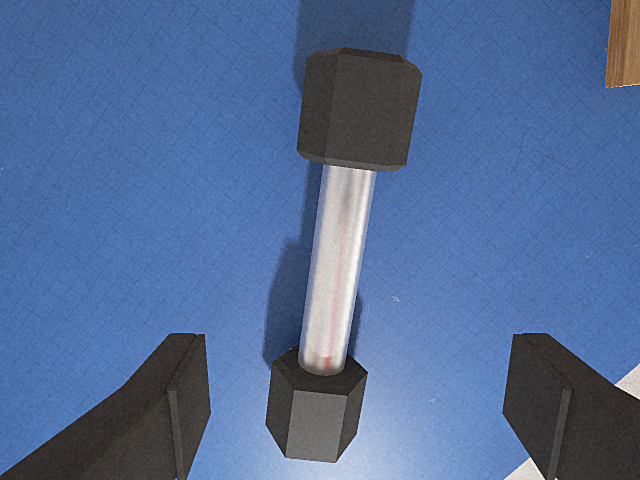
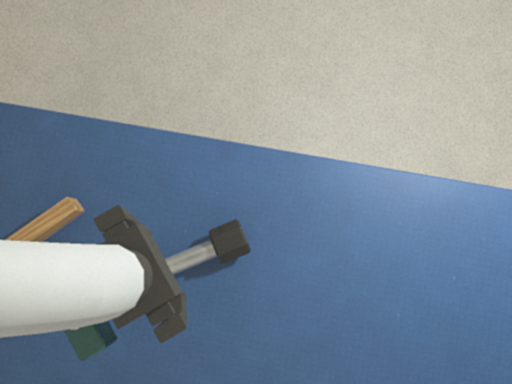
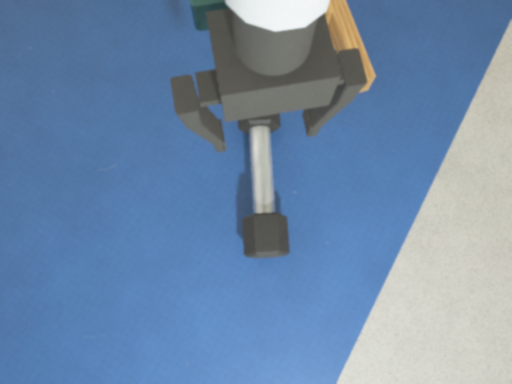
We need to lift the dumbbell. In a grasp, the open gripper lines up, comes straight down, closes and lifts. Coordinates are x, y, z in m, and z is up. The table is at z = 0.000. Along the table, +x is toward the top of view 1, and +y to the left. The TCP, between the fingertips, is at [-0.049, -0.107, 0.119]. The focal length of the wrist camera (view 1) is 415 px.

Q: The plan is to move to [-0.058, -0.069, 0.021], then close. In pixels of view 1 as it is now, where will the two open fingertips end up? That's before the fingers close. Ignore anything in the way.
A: [183, 271] and [336, 271]

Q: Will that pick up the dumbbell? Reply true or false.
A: false

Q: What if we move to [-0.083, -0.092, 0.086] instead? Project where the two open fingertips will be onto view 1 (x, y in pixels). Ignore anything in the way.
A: [197, 404] and [410, 403]

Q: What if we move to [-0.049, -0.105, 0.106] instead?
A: [215, 346] and [480, 346]
